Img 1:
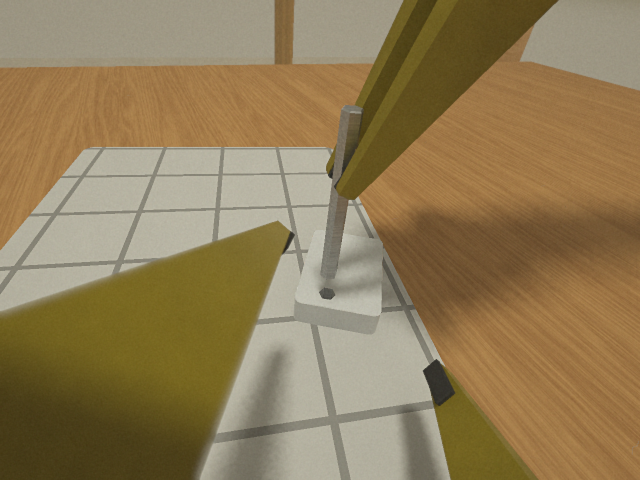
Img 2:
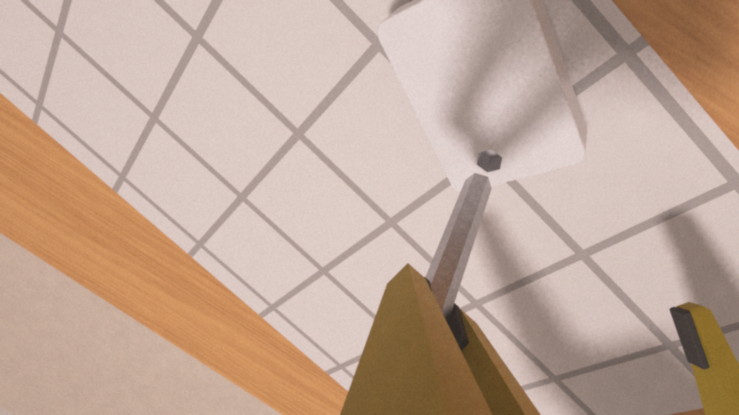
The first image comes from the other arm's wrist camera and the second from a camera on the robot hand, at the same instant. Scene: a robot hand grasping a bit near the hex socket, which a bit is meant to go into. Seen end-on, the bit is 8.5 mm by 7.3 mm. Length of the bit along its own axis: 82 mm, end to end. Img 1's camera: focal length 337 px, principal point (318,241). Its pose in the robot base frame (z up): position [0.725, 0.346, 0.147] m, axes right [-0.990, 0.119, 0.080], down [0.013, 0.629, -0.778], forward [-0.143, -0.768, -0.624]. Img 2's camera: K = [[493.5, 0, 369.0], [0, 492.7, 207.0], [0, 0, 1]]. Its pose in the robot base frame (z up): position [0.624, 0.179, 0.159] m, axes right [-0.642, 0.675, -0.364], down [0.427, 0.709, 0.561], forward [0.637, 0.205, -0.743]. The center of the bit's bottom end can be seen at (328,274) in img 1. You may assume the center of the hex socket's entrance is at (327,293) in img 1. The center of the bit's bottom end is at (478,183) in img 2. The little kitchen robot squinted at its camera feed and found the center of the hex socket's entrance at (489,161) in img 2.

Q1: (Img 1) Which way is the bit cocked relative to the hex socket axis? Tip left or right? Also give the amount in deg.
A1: 0°
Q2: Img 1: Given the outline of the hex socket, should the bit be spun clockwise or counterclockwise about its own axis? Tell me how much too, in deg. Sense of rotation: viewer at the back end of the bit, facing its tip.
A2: Clockwise, 23°
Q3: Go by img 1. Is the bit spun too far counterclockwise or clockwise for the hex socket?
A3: Counterclockwise
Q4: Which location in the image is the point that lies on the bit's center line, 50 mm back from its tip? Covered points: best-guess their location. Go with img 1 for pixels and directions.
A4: (341,187)
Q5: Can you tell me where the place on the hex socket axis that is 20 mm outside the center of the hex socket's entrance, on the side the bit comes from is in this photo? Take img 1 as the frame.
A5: (331,265)
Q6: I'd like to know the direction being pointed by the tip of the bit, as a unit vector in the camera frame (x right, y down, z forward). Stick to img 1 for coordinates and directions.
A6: [-0.09, 0.78, 0.62]
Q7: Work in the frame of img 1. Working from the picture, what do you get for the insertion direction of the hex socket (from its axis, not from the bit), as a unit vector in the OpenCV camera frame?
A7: [-0.08, 0.78, 0.62]
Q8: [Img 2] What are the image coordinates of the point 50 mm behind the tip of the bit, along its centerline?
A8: (437,294)
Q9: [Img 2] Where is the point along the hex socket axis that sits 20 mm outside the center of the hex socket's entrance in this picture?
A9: (476,193)
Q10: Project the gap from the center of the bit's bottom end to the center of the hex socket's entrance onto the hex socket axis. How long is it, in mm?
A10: 14 mm
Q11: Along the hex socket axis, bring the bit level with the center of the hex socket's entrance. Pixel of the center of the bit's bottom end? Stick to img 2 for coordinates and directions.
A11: (486,161)
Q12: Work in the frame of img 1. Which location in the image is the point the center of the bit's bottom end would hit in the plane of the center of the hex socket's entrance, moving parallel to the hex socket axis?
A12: (325,293)
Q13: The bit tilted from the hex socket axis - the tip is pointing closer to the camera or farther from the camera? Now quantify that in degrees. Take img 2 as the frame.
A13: 0°
